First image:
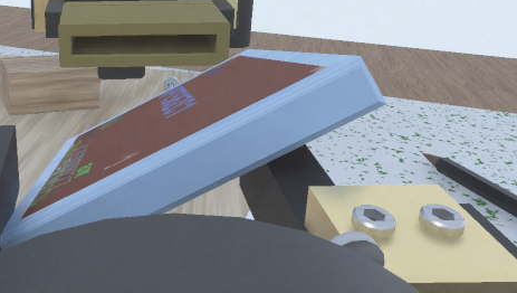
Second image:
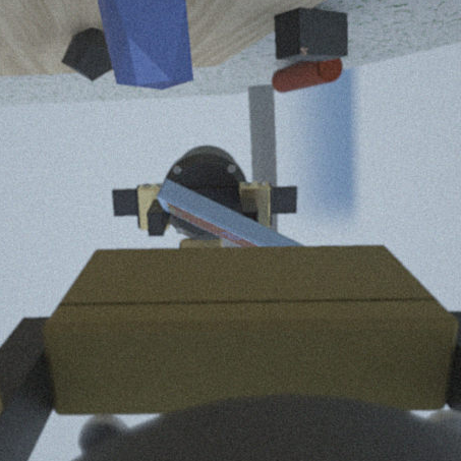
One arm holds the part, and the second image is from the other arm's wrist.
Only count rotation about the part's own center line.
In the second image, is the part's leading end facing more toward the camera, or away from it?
toward
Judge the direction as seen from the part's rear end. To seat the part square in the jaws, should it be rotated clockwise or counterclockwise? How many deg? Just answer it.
26 degrees clockwise
